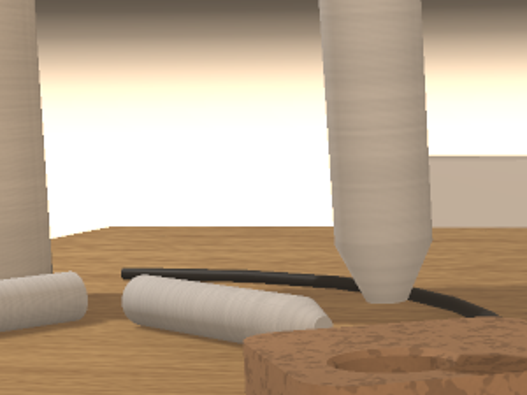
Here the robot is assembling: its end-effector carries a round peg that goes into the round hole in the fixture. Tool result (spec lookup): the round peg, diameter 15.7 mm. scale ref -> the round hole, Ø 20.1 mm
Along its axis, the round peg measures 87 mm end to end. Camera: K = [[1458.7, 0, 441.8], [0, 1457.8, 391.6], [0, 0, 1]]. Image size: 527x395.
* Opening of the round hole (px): (396, 359)
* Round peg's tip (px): (387, 299)
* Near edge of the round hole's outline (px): (396, 371)
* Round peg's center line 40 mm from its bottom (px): (372, 45)
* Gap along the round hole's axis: 8.8 mm
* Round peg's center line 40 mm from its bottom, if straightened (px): (380, 45)
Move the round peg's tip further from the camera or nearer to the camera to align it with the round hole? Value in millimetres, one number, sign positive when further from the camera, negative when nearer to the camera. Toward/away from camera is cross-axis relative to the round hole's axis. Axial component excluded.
-5.7
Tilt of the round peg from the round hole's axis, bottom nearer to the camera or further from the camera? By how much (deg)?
Further, 3.0°
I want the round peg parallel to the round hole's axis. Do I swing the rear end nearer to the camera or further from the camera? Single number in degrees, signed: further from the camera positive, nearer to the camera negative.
3.0
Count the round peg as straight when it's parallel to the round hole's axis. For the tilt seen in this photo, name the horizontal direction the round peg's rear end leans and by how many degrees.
Left, 1.7°
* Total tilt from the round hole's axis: 3.5°
